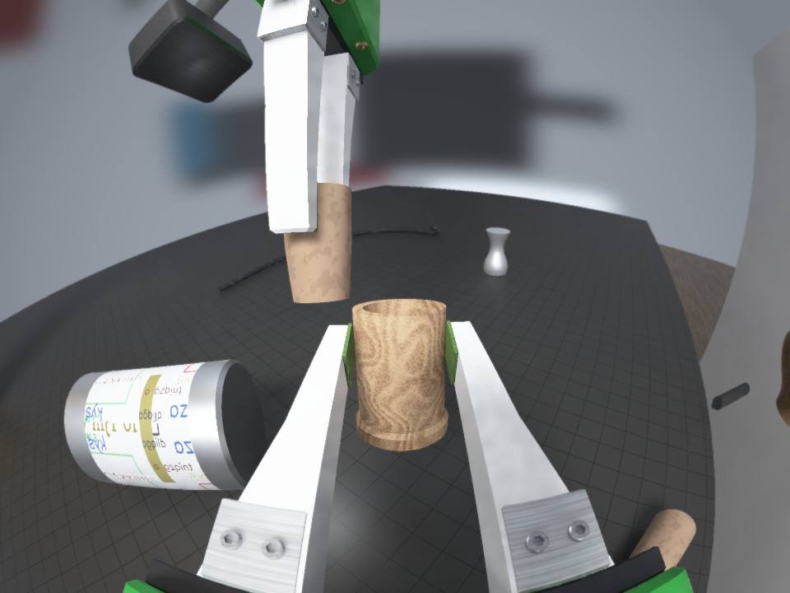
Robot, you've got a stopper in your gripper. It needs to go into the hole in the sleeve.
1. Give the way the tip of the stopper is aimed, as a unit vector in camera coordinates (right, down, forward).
[0.05, 0.99, 0.11]
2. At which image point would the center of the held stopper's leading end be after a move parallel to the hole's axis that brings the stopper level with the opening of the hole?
(322,306)
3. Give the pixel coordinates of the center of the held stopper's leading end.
(321,299)
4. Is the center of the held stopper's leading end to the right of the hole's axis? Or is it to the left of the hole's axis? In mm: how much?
25.9 mm left
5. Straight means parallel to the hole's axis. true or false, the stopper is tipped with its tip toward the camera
true
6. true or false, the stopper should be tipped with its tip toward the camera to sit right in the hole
false
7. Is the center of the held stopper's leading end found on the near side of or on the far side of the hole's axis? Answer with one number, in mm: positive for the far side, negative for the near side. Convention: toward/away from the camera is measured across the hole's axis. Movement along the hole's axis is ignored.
+7.8
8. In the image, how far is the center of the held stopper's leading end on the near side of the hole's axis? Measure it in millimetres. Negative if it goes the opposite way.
-7.8
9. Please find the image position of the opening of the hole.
(399,306)
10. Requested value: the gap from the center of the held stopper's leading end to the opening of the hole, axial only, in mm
2.4
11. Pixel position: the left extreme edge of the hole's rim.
(362,308)
